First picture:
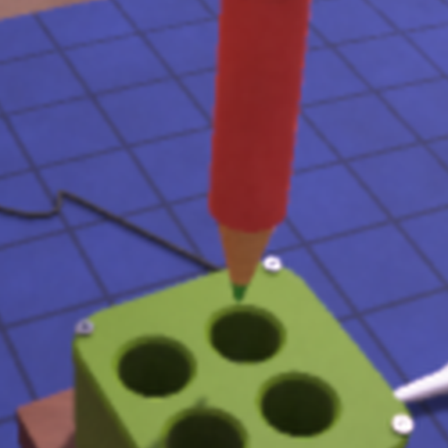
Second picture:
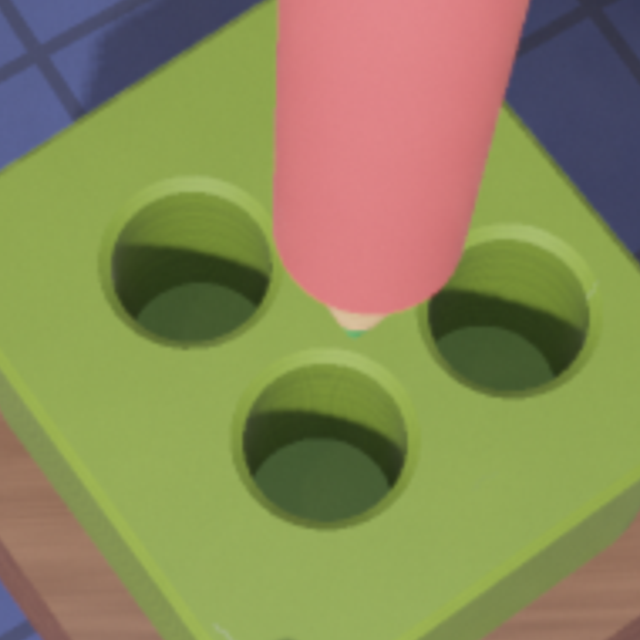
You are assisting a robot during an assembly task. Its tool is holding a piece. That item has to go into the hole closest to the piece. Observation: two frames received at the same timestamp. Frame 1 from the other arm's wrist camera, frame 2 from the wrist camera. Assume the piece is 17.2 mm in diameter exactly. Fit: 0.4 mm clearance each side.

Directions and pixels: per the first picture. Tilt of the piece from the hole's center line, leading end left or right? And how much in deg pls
right, 1°
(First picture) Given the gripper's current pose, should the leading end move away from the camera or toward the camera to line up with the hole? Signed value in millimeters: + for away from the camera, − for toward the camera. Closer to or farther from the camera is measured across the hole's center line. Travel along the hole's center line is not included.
6
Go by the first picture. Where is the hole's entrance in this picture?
x=245, y=333
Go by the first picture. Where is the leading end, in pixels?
x=238, y=299
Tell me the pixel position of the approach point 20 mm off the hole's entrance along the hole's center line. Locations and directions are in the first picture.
x=252, y=275
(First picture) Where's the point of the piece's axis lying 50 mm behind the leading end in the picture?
x=254, y=125
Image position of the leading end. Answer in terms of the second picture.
x=354, y=330
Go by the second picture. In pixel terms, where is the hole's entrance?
x=325, y=438
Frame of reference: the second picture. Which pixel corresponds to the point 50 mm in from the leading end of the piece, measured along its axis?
x=385, y=116
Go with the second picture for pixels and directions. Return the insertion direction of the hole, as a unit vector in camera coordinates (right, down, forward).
[-0.01, 0.28, 0.96]
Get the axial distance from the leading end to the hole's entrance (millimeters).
17 mm
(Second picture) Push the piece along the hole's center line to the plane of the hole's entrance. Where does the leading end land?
x=348, y=384
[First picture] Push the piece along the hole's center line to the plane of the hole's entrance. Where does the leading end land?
x=232, y=350
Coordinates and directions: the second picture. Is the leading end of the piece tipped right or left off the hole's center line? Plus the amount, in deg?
left, 1°
